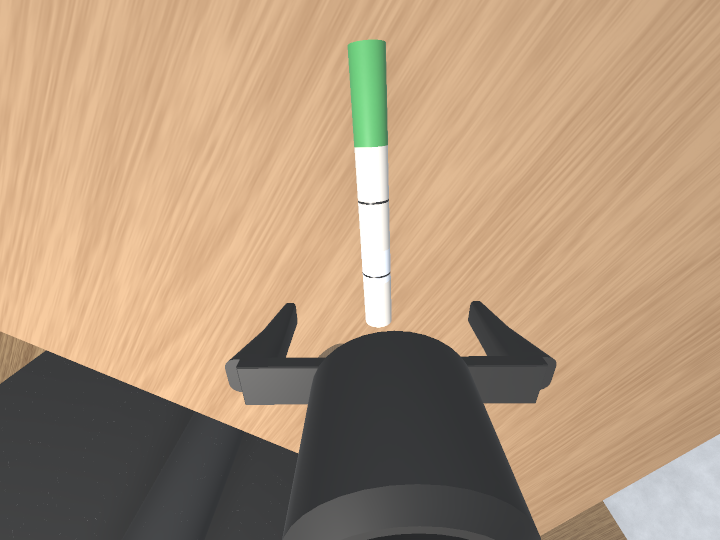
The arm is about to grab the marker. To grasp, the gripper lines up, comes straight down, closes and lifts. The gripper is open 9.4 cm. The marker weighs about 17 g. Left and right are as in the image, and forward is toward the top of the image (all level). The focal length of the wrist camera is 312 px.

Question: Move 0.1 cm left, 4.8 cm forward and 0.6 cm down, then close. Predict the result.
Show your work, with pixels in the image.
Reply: Open fingertips: (288, 226) and (477, 223)
Their height above the table: 1.9 cm
Way in: clear.
Between the pads: nothing. They close 0.3 cm short of it.
Answer: The fingers miss it, and close on air.

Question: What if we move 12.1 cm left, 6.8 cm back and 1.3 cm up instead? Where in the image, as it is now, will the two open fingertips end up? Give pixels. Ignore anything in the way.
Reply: (103, 419) and (258, 418)

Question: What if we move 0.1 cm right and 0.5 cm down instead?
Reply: (300, 308) and (468, 306)
